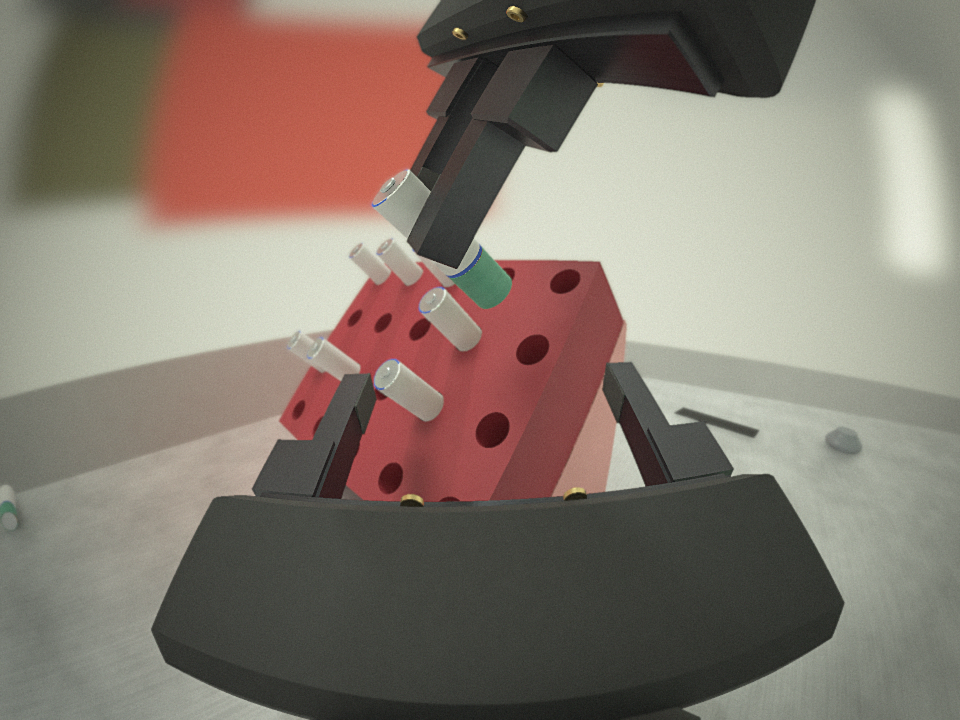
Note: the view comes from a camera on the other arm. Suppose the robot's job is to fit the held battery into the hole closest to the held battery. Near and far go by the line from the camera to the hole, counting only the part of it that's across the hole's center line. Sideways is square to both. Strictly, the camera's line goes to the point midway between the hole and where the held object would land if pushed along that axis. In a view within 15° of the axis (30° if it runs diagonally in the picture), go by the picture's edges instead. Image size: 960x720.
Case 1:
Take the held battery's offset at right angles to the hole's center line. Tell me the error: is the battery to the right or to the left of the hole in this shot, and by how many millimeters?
To the right, 2 millimeters
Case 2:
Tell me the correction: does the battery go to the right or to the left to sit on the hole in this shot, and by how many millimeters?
To the left, 2 millimeters
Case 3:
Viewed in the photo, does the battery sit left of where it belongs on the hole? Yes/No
No
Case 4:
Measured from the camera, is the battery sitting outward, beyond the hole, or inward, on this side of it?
Inward
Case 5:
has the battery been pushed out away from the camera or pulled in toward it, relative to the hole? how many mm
pulled in toward the camera, 4 mm
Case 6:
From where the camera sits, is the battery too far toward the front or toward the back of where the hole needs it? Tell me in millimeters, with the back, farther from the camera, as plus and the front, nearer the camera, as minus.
-4 mm
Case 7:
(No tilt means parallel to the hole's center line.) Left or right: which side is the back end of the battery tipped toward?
Left
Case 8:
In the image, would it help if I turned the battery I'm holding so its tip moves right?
No
